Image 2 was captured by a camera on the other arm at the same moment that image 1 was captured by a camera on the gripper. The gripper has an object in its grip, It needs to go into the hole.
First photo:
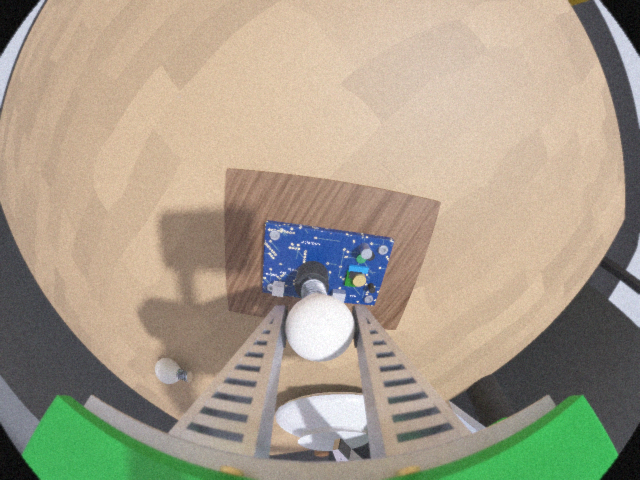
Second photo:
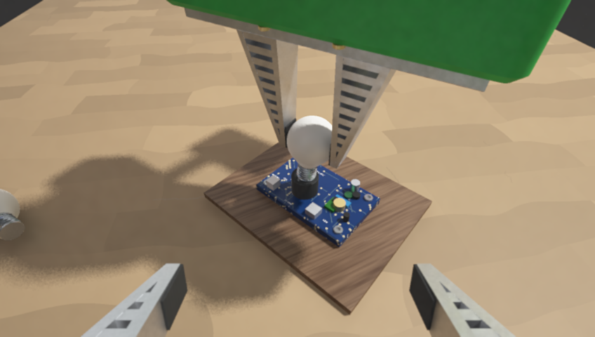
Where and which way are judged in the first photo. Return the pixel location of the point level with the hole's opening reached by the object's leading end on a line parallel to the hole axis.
x=313, y=287

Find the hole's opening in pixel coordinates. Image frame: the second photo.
x=305, y=175

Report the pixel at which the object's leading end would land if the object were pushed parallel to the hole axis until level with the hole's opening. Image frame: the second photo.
x=306, y=175

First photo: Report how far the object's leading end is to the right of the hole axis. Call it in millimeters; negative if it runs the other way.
1

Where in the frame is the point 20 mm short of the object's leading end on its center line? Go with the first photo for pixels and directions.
x=317, y=315

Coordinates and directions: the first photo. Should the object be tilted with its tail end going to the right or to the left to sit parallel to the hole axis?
left

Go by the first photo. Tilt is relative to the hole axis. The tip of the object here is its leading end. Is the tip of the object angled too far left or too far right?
Too far left

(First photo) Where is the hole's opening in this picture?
x=311, y=288

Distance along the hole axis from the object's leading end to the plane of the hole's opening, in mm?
1 mm

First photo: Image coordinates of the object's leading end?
x=313, y=288

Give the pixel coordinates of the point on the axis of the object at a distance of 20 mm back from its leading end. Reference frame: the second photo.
x=310, y=151

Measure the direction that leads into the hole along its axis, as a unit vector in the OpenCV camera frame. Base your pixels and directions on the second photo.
[0.00, 0.72, 0.69]

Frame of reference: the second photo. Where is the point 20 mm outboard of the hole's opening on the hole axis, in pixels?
x=305, y=150

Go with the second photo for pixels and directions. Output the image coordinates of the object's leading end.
x=306, y=174

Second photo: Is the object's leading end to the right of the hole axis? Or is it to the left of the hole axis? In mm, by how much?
1 mm right
